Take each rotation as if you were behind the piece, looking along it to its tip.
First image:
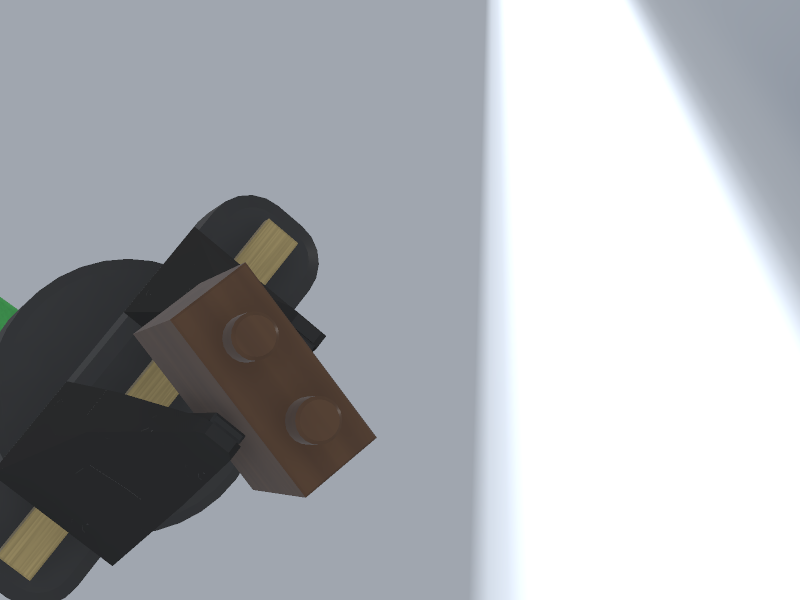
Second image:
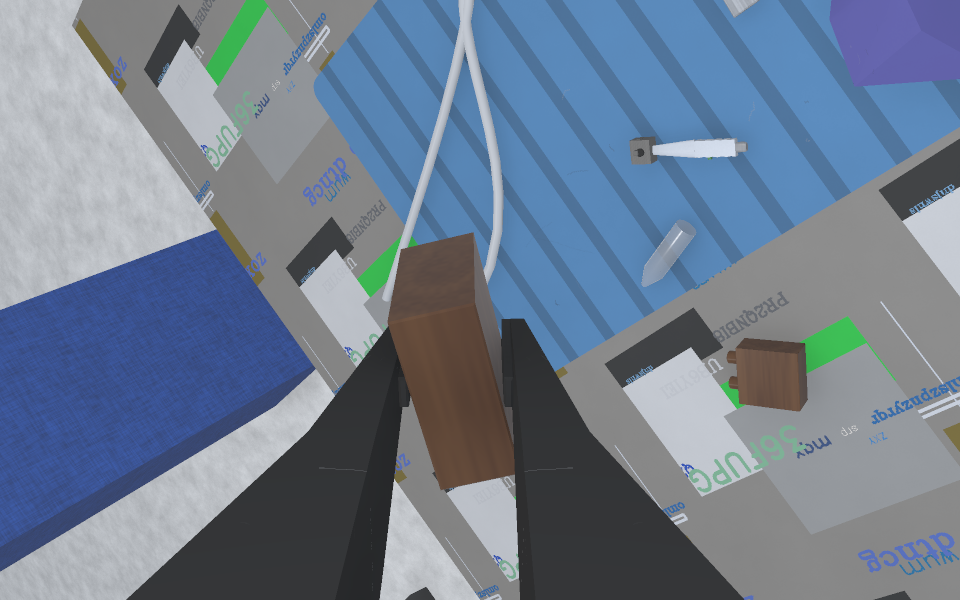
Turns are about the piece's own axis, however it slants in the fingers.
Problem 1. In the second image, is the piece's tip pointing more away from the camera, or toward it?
away
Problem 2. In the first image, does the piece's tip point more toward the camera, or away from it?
toward
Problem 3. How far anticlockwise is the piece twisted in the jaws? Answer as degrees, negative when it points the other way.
+14
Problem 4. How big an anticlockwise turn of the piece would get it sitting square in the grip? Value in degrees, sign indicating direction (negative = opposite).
-14
